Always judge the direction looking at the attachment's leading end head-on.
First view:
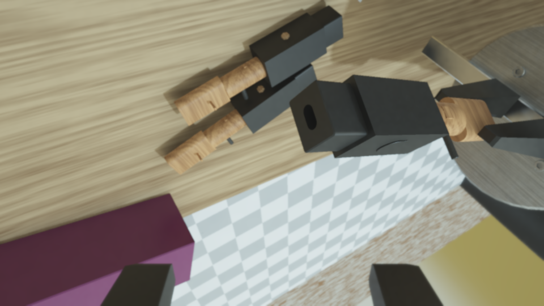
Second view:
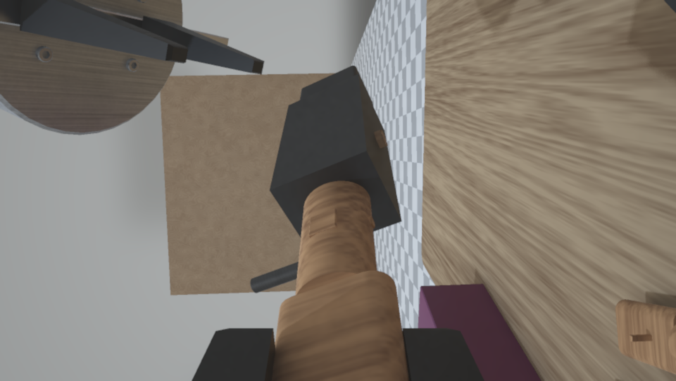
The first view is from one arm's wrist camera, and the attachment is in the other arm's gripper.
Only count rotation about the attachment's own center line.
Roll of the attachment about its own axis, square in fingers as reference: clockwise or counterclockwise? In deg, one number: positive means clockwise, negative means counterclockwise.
25
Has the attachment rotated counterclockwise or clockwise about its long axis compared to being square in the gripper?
clockwise
